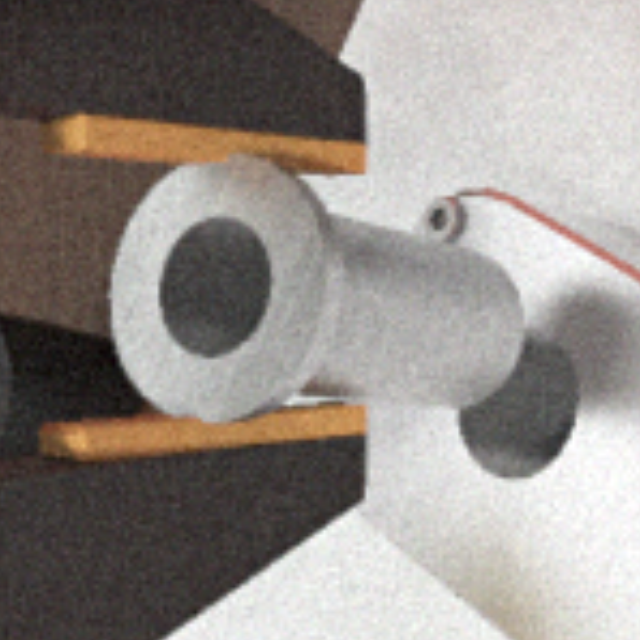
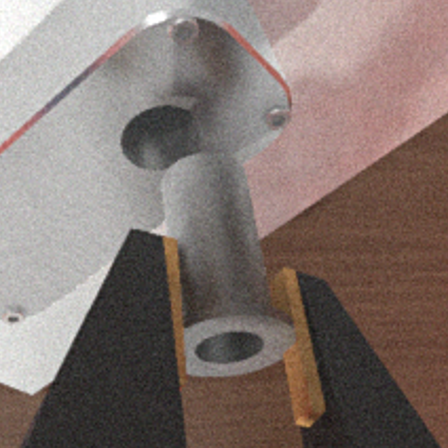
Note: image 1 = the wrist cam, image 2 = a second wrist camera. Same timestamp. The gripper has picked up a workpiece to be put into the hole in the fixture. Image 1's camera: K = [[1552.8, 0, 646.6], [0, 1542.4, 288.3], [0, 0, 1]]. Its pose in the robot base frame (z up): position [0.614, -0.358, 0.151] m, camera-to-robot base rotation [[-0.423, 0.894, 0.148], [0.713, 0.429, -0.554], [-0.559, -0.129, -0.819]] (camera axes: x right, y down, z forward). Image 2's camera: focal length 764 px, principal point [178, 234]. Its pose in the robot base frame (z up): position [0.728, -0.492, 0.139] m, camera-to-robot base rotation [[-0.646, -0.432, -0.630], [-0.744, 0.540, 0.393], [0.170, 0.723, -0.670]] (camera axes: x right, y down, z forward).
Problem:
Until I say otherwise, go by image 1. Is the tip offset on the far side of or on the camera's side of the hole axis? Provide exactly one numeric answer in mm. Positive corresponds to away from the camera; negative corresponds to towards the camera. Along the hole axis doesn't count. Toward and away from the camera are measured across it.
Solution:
+0.6
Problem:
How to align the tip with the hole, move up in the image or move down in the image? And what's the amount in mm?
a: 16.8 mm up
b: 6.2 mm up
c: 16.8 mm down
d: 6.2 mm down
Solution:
d
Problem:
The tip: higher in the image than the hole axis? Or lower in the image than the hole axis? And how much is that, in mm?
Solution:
6.2 mm higher
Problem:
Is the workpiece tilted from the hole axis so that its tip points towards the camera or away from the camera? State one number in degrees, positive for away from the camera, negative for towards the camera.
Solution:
+9
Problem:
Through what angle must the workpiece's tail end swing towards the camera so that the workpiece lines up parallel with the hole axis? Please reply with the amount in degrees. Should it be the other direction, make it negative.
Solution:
-9
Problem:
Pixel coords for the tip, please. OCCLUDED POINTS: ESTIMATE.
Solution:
[454, 328]
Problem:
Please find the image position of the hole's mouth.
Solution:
[516, 402]
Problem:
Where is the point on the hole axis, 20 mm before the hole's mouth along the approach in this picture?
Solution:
[369, 386]
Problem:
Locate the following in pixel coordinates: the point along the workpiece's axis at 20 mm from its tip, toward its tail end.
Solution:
[319, 304]
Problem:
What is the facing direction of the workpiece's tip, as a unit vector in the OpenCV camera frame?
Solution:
[0.43, 0.12, 0.90]
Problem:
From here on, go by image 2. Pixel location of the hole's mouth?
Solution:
[162, 139]
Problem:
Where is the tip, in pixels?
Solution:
[203, 181]
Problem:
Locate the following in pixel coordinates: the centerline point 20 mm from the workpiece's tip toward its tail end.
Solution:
[218, 278]
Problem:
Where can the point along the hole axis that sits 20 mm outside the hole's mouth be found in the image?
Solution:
[181, 218]
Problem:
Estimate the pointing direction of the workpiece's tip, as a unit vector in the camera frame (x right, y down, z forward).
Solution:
[-0.10, -0.81, 0.57]
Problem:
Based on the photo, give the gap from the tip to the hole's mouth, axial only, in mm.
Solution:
9.6
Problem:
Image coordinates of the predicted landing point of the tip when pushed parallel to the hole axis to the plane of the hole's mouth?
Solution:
[193, 145]
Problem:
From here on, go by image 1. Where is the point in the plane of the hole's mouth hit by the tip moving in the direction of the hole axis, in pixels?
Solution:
[520, 338]
